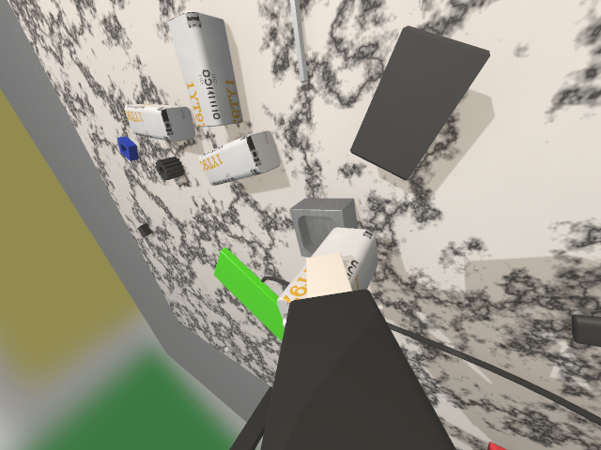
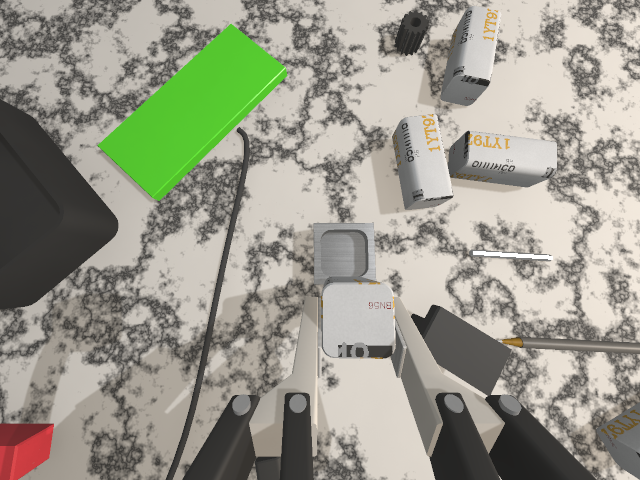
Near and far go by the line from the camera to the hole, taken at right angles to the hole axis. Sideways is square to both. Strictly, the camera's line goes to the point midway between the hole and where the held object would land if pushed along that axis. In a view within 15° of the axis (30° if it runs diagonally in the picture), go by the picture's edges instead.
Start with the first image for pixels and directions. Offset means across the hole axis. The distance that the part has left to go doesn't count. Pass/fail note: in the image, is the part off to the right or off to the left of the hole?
Off to the right

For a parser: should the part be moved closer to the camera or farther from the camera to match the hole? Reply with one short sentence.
It should be moved farther from the camera.

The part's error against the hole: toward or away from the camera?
Toward

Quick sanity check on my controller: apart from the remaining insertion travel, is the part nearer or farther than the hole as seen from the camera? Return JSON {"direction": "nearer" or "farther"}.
{"direction": "nearer"}
